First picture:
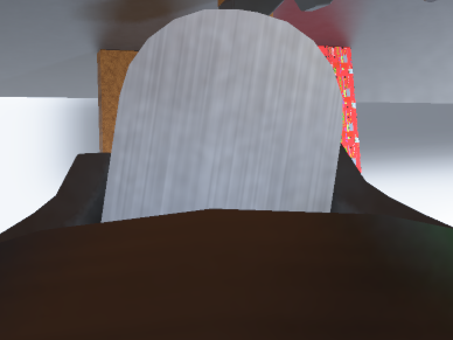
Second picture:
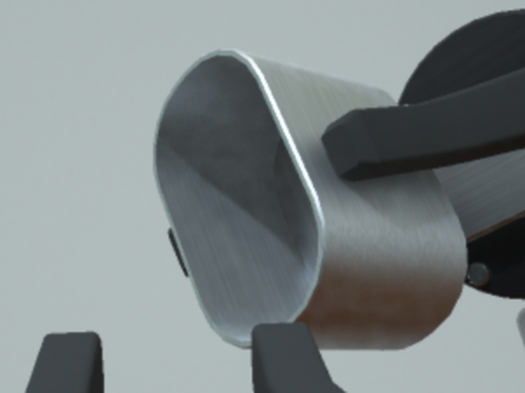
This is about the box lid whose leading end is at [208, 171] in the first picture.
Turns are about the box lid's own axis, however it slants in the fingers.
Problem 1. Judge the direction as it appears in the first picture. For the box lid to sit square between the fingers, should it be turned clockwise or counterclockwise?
Counterclockwise

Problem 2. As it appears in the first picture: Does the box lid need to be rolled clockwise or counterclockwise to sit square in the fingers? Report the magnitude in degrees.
11° counterclockwise

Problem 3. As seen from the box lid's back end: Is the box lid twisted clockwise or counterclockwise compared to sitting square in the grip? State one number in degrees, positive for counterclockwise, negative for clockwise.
-11

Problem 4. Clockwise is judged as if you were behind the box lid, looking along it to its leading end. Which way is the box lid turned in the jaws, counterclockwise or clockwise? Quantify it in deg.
11° clockwise
